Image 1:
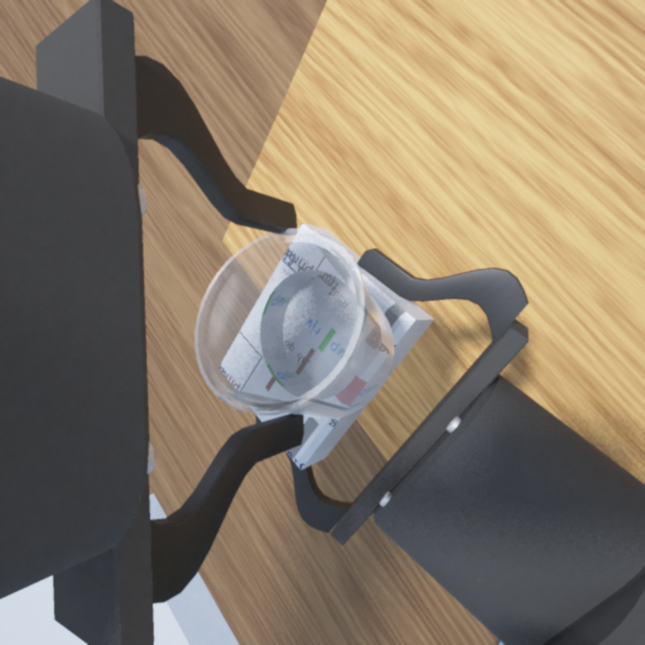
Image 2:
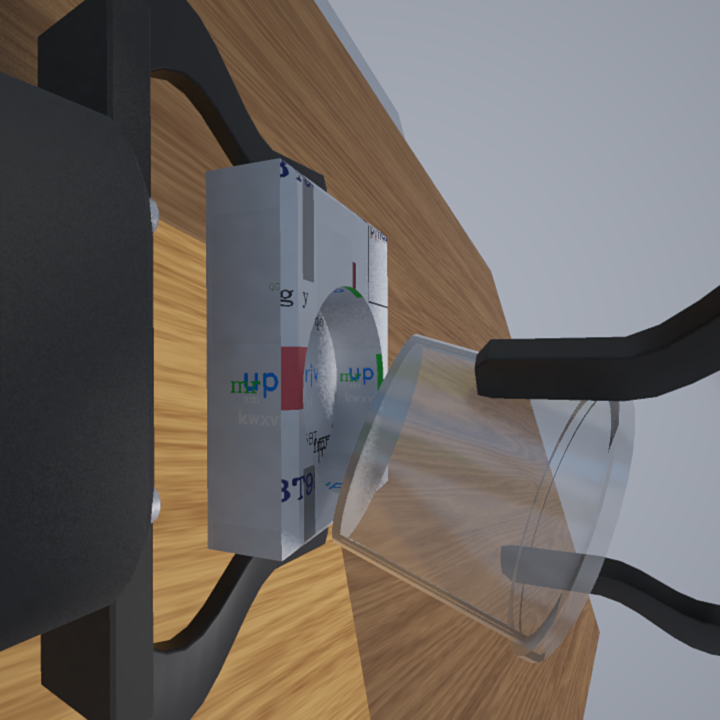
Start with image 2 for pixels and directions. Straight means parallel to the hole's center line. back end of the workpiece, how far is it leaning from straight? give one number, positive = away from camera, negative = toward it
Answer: +8.9°
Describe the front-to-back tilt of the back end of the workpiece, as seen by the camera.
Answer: Leaning away from the camera
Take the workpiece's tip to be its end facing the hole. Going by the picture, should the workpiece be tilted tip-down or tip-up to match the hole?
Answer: tip-down
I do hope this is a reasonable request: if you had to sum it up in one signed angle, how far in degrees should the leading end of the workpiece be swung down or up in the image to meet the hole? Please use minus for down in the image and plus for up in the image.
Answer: -19.2°
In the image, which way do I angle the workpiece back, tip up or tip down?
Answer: Tip down
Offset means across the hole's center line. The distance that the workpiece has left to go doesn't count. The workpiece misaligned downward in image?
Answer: Yes
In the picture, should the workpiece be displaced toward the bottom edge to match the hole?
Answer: No
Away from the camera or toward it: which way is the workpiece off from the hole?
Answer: toward
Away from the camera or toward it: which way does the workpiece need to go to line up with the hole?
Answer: away
